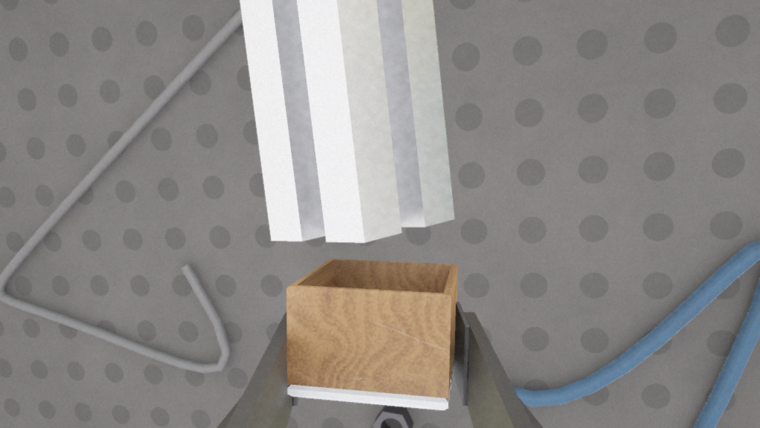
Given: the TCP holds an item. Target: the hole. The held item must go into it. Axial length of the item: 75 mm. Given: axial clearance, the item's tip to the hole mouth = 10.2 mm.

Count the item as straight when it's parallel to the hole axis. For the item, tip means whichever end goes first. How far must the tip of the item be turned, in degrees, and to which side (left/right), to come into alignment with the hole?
7 degrees, left

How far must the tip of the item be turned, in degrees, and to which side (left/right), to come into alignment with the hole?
7 degrees, left

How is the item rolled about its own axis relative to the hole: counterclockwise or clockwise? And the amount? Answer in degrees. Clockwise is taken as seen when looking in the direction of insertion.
clockwise, 33°
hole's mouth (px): [381, 274]
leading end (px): [363, 229]
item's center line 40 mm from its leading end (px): [343, 53]
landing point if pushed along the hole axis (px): [362, 273]
